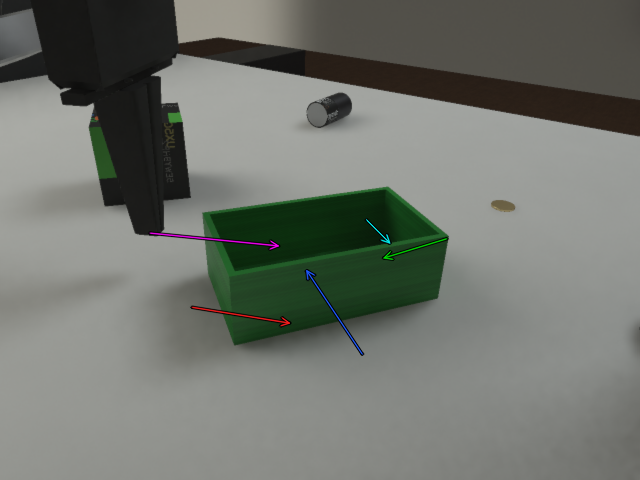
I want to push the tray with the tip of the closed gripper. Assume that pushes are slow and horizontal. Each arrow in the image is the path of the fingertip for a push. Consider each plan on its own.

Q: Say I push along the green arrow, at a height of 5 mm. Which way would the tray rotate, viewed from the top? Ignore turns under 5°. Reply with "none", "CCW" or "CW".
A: none

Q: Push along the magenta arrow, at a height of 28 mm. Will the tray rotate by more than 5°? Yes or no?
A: No

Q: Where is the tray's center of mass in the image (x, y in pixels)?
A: (320, 263)
